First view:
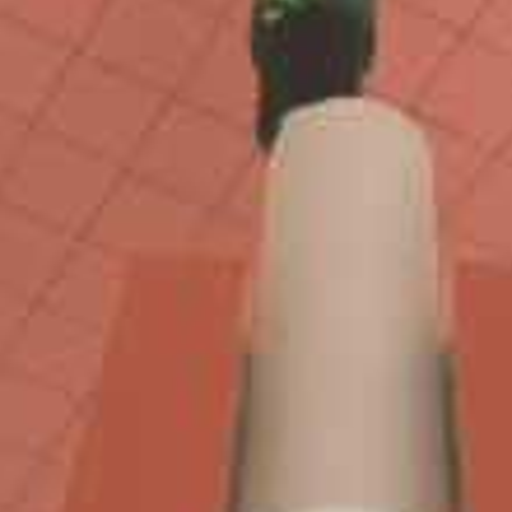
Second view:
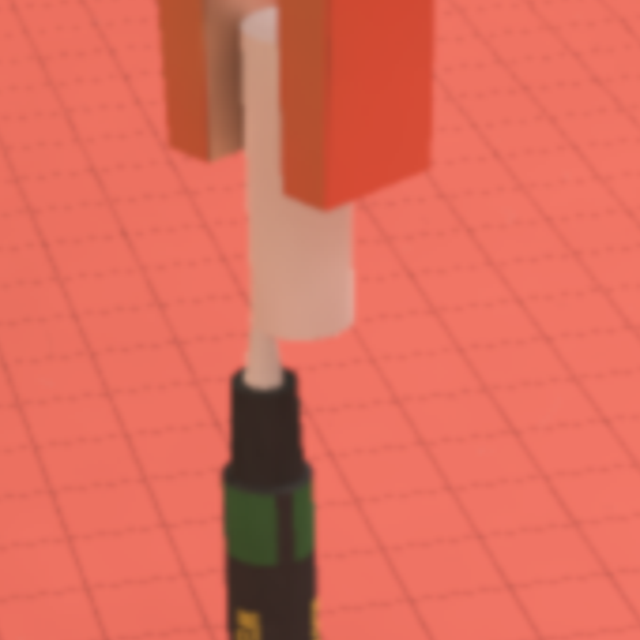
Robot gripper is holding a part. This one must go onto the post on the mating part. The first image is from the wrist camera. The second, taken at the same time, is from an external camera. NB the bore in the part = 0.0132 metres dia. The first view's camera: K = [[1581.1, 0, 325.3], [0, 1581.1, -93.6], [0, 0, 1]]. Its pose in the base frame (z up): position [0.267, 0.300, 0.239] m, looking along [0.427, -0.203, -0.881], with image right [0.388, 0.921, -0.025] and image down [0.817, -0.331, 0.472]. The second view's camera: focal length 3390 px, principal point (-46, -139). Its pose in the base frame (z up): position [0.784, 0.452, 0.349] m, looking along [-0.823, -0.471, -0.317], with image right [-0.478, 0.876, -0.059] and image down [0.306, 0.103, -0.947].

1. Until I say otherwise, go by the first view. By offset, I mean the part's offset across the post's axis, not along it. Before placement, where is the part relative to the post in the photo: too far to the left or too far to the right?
It's too far to the right.

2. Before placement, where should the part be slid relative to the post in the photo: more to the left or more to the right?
It should be slid more to the left.

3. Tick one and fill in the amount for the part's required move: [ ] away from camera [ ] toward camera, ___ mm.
Away from camera, 4 mm

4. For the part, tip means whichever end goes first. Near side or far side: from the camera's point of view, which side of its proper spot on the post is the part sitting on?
Near side

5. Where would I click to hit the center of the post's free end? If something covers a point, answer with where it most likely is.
(303, 193)

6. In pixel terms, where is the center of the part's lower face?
(350, 162)

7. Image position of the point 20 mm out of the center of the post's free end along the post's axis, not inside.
(294, 338)

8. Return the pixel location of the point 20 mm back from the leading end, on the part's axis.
(348, 304)

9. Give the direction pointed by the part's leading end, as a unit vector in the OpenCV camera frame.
[0.02, -0.47, 0.88]

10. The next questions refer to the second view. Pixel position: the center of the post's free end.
(262, 318)

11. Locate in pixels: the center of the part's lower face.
(302, 319)

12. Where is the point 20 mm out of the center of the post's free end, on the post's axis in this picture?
(258, 199)

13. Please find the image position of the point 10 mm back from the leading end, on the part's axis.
(300, 259)

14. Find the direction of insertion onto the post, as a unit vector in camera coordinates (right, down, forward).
[0.06, 0.95, 0.32]

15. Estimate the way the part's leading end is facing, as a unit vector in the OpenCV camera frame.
[0.06, 0.95, 0.32]

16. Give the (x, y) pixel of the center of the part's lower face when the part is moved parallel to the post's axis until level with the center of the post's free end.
(302, 319)

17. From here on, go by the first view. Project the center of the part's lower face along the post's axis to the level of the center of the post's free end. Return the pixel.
(350, 161)
